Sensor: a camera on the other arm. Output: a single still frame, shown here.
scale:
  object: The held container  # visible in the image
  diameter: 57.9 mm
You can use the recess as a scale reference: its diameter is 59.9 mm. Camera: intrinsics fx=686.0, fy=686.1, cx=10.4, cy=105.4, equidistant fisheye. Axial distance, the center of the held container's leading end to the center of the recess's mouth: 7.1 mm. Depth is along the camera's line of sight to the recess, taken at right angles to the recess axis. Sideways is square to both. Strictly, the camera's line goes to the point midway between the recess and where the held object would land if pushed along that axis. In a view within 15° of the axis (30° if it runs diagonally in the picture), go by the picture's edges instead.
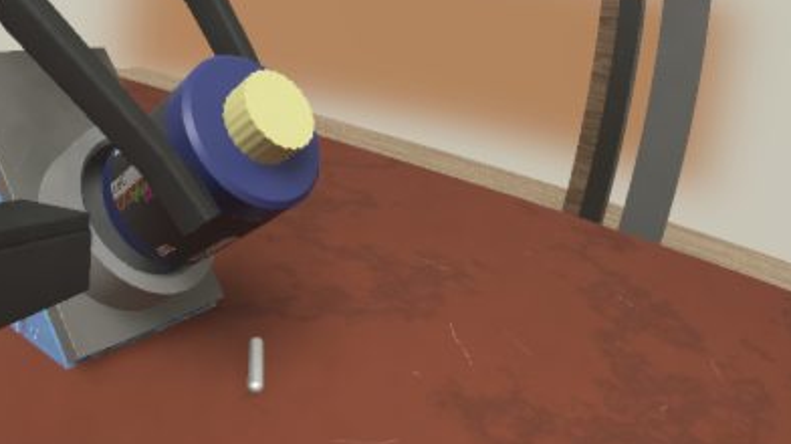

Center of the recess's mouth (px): (146, 204)
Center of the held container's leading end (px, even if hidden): (164, 199)
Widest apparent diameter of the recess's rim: 146 px
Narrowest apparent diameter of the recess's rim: 101 px
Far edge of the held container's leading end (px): (204, 170)
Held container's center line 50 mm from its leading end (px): (235, 144)
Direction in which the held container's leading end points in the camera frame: [-0.32, 0.49, 0.81]
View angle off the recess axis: 47°
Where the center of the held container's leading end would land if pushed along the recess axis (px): (153, 207)
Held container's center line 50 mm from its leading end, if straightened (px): (249, 138)
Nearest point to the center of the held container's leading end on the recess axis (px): (157, 196)
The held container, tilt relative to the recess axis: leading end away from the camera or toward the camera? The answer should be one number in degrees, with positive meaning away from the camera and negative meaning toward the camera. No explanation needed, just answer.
+10
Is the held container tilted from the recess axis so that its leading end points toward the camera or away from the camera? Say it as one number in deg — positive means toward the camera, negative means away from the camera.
-10
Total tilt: 10°
